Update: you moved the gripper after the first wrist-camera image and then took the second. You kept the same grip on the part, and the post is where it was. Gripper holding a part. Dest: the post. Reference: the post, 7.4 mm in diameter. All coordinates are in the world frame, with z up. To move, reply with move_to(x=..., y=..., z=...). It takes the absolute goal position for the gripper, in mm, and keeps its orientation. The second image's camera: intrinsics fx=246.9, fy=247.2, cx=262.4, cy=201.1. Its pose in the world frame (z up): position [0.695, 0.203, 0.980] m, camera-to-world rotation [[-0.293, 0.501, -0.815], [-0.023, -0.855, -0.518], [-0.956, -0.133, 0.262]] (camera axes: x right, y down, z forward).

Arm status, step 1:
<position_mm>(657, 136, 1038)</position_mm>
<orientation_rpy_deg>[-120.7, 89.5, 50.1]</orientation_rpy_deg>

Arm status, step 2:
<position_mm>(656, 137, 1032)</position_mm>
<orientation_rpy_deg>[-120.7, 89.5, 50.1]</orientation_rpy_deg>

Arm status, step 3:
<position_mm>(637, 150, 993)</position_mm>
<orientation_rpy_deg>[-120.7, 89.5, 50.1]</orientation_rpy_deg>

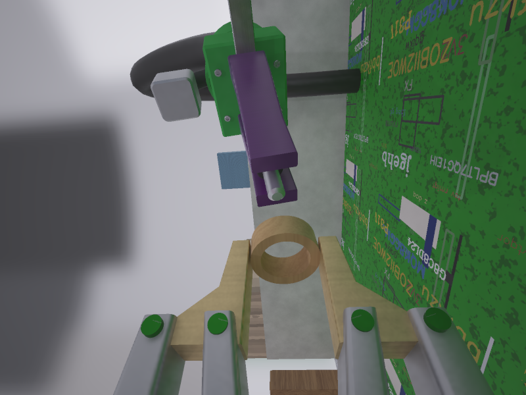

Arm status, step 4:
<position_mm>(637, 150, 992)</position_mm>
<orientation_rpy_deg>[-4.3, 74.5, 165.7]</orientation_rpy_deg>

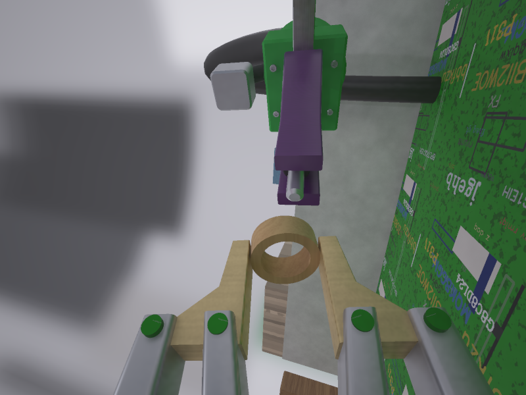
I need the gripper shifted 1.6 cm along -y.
move_to(x=637, y=134, z=992)
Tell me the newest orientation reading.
[-4.3, 74.5, 165.7]
